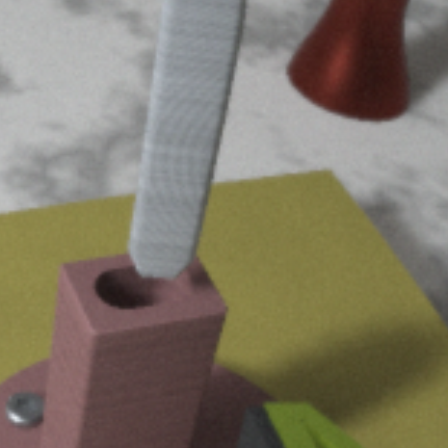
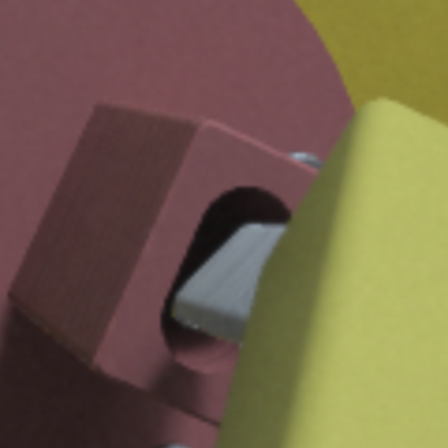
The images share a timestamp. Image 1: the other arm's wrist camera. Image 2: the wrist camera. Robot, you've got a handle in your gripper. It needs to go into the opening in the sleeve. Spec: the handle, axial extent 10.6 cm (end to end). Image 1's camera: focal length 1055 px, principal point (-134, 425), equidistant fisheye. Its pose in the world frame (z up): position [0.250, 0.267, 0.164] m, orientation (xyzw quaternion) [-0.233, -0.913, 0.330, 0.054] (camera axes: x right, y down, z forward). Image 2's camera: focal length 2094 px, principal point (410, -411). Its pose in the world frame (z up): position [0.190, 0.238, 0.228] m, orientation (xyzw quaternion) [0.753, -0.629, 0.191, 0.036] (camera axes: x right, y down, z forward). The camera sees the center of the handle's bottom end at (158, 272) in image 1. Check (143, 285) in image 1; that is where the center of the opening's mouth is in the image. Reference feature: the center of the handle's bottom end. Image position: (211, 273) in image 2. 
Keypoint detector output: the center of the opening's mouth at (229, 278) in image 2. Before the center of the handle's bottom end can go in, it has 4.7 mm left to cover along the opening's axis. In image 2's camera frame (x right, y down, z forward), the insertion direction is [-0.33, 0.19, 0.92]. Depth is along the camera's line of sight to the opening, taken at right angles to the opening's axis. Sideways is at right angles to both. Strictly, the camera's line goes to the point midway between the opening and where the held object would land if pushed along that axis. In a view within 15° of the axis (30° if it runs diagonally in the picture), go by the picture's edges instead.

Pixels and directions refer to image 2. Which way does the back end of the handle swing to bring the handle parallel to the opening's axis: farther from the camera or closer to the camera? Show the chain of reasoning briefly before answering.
If it were straight, the handle would be seen about 16° from end-on
It's seen about 11° from end-on
Its back end leans 16 - 11 = 5° closer to the camera, so its leading end points farther from the camera
So: farther
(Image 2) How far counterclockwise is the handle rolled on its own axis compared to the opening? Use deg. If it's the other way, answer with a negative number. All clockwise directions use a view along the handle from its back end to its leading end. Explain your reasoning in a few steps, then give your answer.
Across its leading end, its midline runs from (185, 300) to (236, 246)
Matched to the opening, that would run from (196, 307) to (226, 238)
So it's rolled about 22° clockwise
So: -22
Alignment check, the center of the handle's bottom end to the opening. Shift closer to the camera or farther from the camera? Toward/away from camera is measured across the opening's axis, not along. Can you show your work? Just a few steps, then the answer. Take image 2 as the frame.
Image 2: leading end at (211, 273), opening at (229, 278)
Image 1: leading end at (158, 272), opening at (143, 285)
Let g be the gap along the axis, d the offset away from image 2's camera, and s the offset downward in image 2
s ≈ 0.2 mm
In image 2 it looks -1.3 mm out along the axis: 0.28 g + 0.96 d = -1.3
In image 1 it looks 1.9 mm out along the axis: 0.74 g + 0.6 d + 0.32 s = 1.9
Solving: g = 4.7 mm, d = -2.7 mm
So: farther
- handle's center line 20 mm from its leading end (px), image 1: (179, 157)
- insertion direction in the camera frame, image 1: [0.05, 0.63, 0.78]
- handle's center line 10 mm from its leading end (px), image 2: (238, 278)
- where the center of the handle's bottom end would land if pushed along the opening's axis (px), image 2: (195, 265)
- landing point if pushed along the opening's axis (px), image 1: (152, 299)
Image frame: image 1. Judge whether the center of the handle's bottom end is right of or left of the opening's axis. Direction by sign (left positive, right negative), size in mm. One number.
-1.5
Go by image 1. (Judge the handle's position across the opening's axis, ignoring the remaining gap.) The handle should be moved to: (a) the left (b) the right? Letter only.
a
